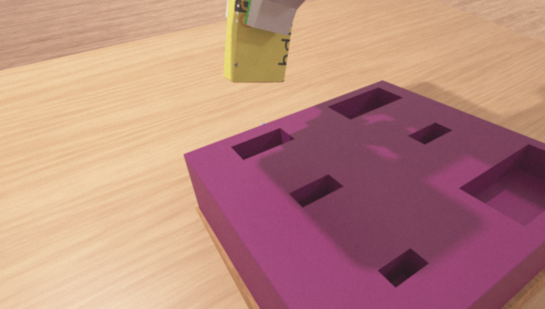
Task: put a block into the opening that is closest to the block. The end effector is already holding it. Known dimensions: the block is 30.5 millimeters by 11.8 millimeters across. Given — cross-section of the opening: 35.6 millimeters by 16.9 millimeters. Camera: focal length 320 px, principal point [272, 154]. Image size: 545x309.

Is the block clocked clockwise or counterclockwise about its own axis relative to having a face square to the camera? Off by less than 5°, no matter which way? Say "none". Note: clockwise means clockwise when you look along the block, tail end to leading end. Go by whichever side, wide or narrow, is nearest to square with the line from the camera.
Counterclockwise
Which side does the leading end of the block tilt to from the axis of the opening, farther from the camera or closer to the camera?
Closer
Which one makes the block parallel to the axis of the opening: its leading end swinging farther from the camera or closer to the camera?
Farther
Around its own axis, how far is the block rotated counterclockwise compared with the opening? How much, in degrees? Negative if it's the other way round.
-0.3
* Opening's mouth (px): [263, 142]
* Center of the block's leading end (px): [254, 80]
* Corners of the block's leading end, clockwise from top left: [224, 77], [272, 77], [282, 82], [233, 82]
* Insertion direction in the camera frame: [0.08, 0.81, 0.58]
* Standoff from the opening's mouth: 40.7 mm
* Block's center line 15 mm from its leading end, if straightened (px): [250, 51]
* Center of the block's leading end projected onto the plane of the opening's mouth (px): [261, 143]
